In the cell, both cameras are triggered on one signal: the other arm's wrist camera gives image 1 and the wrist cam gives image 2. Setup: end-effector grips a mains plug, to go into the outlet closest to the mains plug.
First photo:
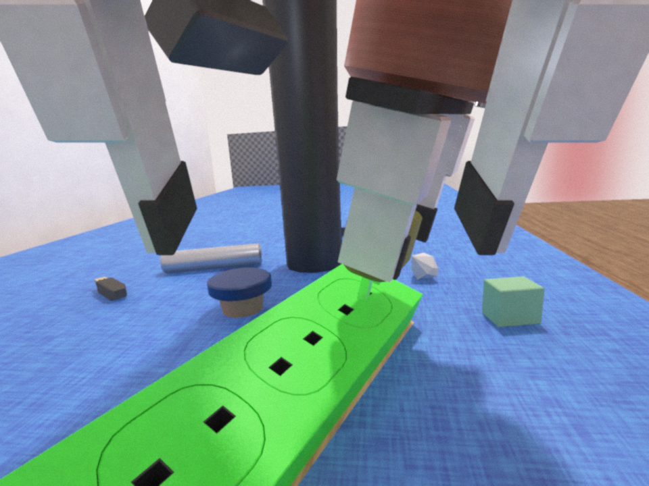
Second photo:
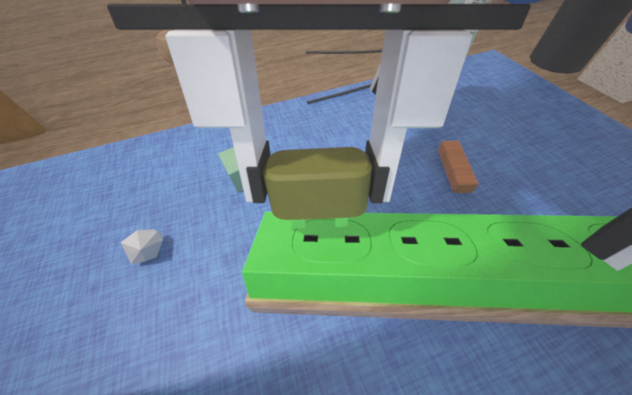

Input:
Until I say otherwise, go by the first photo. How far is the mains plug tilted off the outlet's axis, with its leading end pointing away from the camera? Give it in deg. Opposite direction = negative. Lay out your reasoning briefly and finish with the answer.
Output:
Leading end at (370,289)
10 mm back along its center line: (375,272)
If it were straight, that would be at (377,273)
The difference has a component of 0.4 px further from the camera
At about 0.9 px/mm, that's 0.4 / 0.9 = 0.4 mm
Its back end leans asin(0.4 / 10) = 2° that way, so its leading end points nearer to the camera
Final answer: -2

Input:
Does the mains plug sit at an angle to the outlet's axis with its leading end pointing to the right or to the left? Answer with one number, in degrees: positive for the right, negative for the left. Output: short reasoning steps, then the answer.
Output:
Leading end at (370,289)
10 mm back along its center line: (375,272)
If it were straight, that would be at (377,273)
The difference has a component of 2.1 px to the left
At about 2.07 px/mm, that's 2.1 / 2.07 = 1.0 mm
Its back end leans asin(1.0 / 10) = 6° that way, so its leading end points to the right
Final answer: 6

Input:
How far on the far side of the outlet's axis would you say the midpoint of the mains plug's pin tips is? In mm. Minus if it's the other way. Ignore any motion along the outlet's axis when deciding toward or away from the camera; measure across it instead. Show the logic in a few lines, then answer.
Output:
The first photo: leading end at (370,289), outlet at (355,300)
The second photo: leading end at (320,225), outlet at (331,238)
Let g be the gap along the axis, d the offset away from the first photo's camera, and s the offset to the right in the first photo
s ≈ 4.8 mm
In the first photo it looks 7.8 mm out along the axis: 0.86 g + 0.52 d - 0.01 s = 7.8
In the second photo it looks -5.9 mm across the axis (right is positive): -0.97 d - 0.25 s = -5.9
Solving: g = 6.2 mm, d = 4.8 mm
Final answer: 4.8

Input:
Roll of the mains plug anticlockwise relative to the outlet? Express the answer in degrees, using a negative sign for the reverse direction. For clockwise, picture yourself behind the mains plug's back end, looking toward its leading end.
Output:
3
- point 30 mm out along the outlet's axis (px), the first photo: (375,248)
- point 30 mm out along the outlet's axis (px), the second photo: (331,190)
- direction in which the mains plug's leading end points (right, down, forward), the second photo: [0.05, 0.77, 0.63]
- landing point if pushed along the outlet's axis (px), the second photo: (320,234)
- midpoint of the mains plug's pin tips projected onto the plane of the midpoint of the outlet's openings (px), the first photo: (366,299)

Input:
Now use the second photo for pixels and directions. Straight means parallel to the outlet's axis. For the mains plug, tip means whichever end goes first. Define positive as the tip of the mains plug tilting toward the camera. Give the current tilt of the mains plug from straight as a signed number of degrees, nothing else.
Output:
-6

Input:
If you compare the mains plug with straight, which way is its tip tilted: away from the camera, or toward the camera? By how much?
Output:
Away from the camera, 6 degrees
